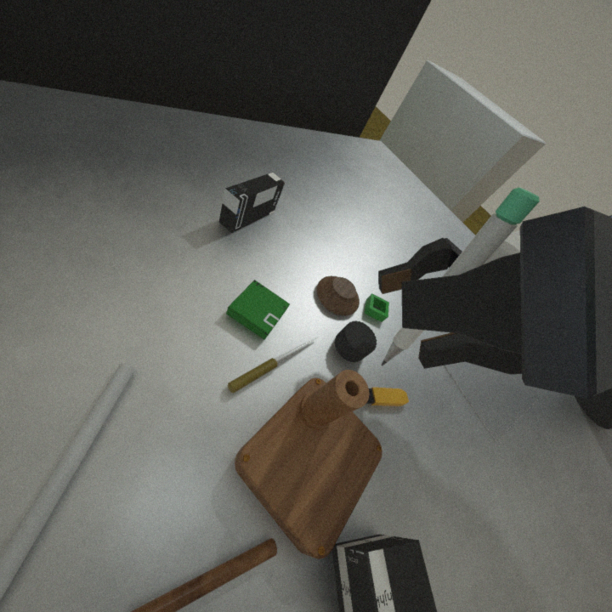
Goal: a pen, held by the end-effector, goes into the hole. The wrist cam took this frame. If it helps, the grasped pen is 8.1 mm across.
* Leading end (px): x=381, y=365
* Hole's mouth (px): x=352, y=388
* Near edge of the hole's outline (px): x=347, y=391
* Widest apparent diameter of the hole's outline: 16 px
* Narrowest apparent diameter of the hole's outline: 12 px
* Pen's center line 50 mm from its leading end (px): x=442, y=293
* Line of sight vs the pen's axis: 48°
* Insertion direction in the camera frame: [-0.38, 0.54, 0.75]

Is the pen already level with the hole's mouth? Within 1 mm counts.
No
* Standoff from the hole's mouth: 26 mm
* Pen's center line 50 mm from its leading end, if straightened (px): x=460, y=314
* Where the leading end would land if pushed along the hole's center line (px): x=355, y=382

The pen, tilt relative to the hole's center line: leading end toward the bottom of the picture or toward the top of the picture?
Down

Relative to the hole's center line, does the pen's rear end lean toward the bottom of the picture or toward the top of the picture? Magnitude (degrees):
Up, 12°

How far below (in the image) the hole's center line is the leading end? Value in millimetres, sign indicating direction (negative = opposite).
-2

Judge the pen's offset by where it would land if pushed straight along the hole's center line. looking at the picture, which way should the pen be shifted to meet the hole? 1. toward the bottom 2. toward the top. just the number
1

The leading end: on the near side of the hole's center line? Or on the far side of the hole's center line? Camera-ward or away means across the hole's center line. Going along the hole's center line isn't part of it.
Far side
